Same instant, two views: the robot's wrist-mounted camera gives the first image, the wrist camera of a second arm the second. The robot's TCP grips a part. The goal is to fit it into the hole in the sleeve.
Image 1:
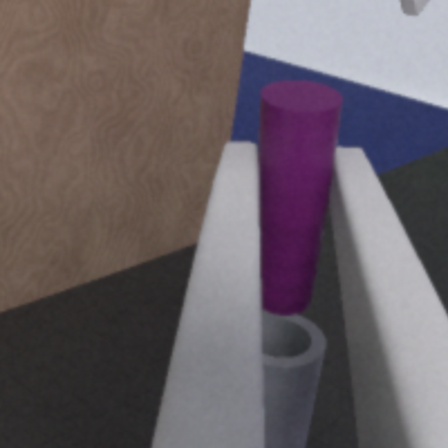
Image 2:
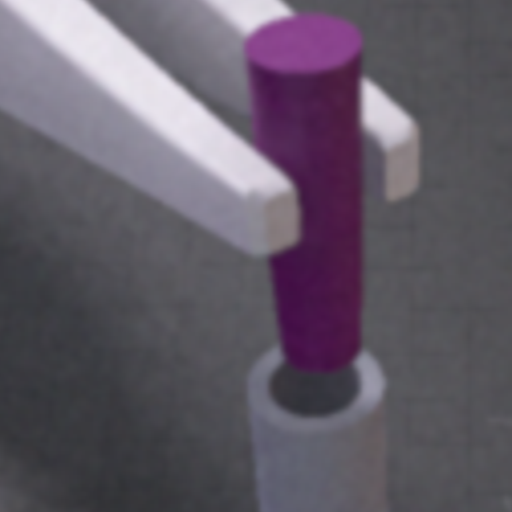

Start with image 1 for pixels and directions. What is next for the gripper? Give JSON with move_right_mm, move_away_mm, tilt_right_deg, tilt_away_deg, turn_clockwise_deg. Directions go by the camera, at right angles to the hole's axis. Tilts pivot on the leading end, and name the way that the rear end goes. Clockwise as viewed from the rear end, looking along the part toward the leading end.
{"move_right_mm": 0.2, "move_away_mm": -2.3, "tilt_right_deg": 3, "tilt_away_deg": 5, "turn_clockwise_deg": 0}
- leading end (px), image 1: (283, 298)
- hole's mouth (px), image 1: (278, 337)
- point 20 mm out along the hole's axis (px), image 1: (291, 254)
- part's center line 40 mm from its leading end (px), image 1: (299, 119)
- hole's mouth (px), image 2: (315, 384)
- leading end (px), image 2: (321, 348)
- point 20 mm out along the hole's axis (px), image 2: (307, 273)
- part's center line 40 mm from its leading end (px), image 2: (305, 79)
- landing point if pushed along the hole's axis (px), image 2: (324, 392)
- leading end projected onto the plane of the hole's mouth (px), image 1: (278, 331)
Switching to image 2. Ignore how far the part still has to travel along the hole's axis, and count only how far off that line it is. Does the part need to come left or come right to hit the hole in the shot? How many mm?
Left, 1.2 mm
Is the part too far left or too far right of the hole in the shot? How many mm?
Right, 1.2 mm
